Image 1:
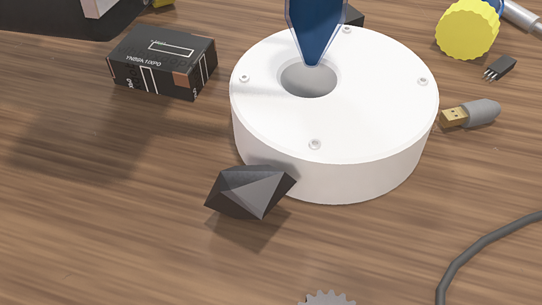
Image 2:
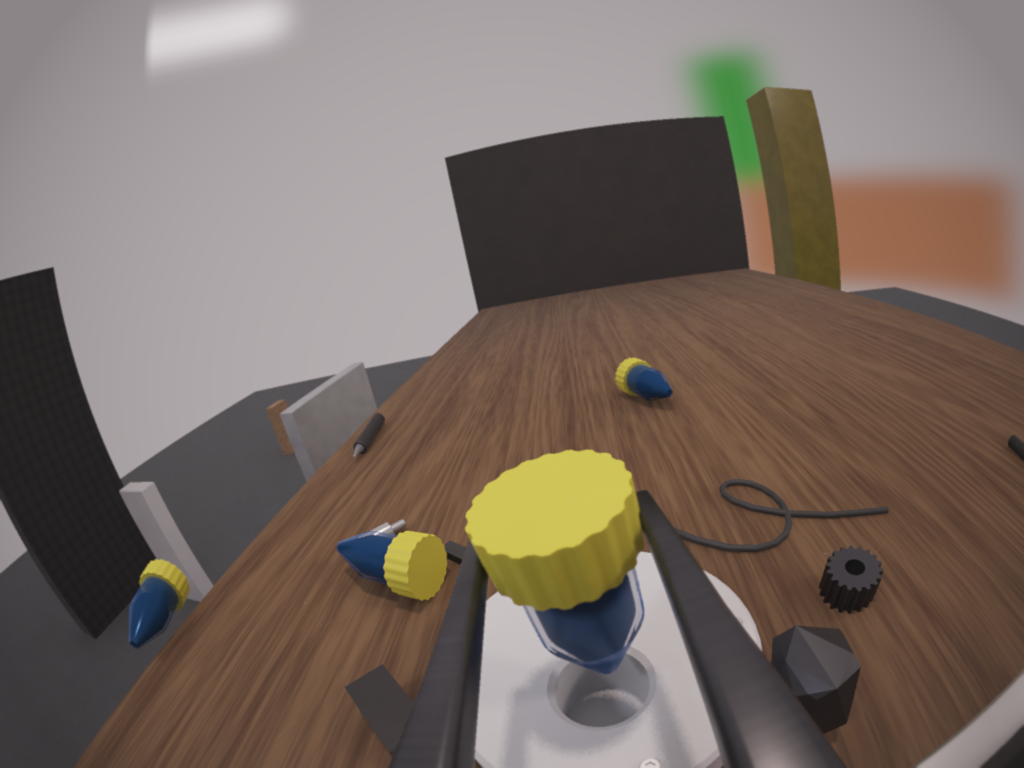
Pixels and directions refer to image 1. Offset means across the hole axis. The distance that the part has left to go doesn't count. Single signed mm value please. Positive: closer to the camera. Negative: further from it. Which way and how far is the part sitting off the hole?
2.5

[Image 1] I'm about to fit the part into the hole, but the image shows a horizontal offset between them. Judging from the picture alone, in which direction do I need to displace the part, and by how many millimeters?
Left, 0.7 mm.

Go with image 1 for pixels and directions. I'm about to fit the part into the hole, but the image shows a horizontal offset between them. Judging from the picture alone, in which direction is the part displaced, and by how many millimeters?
Right, 0.7 mm.

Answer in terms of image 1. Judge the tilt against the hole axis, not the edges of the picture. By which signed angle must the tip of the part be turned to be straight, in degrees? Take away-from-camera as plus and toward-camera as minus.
+7°

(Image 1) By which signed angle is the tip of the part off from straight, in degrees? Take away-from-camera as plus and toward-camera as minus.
-7°
